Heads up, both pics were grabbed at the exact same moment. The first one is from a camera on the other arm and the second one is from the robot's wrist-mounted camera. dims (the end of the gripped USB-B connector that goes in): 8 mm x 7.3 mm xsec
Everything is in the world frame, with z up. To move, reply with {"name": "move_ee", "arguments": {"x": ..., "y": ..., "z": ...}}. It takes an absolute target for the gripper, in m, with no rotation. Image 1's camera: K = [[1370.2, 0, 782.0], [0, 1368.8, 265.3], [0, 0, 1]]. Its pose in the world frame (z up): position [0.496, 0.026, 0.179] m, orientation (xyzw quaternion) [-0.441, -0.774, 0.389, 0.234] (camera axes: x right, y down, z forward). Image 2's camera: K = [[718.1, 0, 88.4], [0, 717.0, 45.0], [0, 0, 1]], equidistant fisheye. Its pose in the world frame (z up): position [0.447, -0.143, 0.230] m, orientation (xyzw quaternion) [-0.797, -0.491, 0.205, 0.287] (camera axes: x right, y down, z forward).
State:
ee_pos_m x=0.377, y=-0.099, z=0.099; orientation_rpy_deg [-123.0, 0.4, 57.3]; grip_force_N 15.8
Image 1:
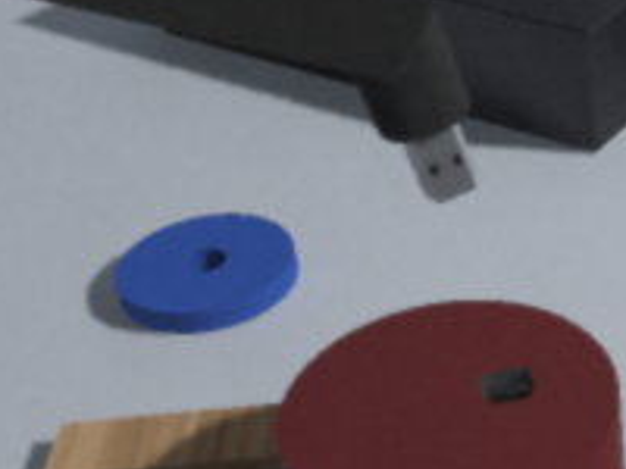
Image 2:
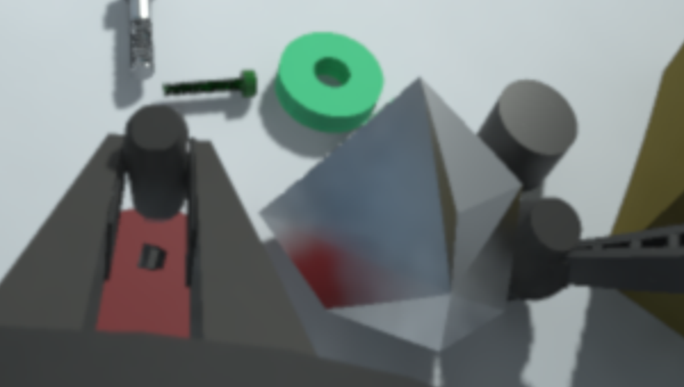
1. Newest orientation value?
[-123.0, 0.4, 57.3]

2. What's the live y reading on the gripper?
-0.099 m
